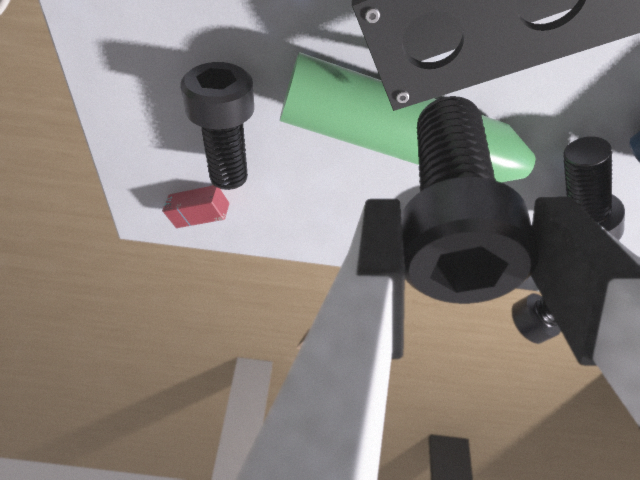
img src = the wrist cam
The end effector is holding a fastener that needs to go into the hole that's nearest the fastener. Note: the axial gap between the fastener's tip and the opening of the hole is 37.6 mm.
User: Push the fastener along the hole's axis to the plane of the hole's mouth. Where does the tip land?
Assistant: (439, 58)
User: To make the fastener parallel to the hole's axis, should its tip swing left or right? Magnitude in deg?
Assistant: left, 0.1°
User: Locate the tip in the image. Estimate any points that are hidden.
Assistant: (448, 122)
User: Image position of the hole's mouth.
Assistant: (432, 41)
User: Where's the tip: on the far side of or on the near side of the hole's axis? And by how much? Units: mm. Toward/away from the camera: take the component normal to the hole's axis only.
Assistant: far side, 7.0 mm
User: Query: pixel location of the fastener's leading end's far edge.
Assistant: (451, 145)
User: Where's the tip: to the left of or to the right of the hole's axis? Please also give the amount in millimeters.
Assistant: right, 1.6 mm
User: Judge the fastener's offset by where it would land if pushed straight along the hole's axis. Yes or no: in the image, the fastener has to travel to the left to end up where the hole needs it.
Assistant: Yes
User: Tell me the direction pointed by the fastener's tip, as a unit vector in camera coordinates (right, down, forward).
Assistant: [0.09, -0.75, 0.65]
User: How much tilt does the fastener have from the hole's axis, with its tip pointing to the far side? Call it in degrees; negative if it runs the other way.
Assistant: +0.7
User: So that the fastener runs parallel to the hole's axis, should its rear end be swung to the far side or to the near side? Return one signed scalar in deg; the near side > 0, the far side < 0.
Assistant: -0.7
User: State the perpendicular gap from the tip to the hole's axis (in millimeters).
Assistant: 7.1 mm
